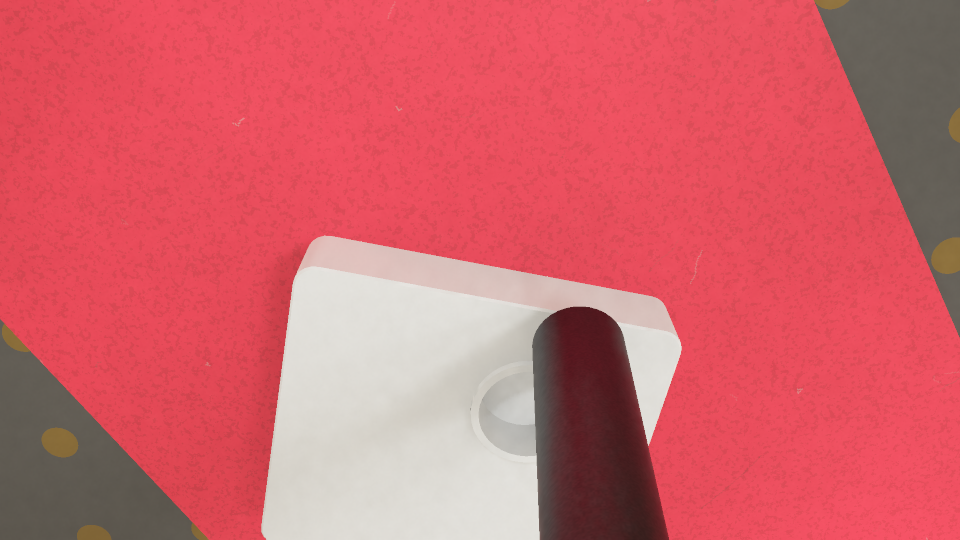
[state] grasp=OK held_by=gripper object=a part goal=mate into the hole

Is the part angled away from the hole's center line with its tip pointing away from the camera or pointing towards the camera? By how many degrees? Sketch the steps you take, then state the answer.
If it were straight, the part would be seen about 30° from end-on
It's seen about 31° from end-on
Its rear end leans 31 - 30 = 1° away from the camera, so its tip points towards the camera
Answer: 1° towards
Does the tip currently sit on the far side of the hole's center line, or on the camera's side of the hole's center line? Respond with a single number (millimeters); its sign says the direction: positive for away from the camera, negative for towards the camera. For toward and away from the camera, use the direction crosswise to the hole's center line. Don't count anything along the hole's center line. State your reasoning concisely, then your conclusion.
Tip at [578, 346], hole at [528, 415]
Gap along the axis ≈ 4.1 mm
Pushed straight in, it lands at [576, 338]
Its miss has a component of 70.0 px towards the camera
Scale that way ≈ 3.63 px/mm
Offset = 70.0 / 3.63 = 19.3 mm
Answer: -19.3
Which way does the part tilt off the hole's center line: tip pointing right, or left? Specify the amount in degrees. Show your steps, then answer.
Tip at [578, 346]
50 mm back along its center line: [597, 494]
If it were straight, that would be at [607, 489]
The difference has a component of 10.7 px left
At about 5.74 px/mm, that's 10.7 / 5.74 = 1.9 mm
Its rear end leans asin(1.9 / 50) = 2° that way, so its tip points right
Answer: 2° right
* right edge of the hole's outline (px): [578, 408]
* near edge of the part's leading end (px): [573, 306]
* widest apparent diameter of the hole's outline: 100 px
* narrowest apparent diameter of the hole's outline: 84 px
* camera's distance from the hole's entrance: 21.4 cm
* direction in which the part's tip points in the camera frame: [0.03, -0.44, 0.90]
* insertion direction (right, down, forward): [0.00, -0.42, 0.91]
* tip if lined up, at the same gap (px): [529, 424]
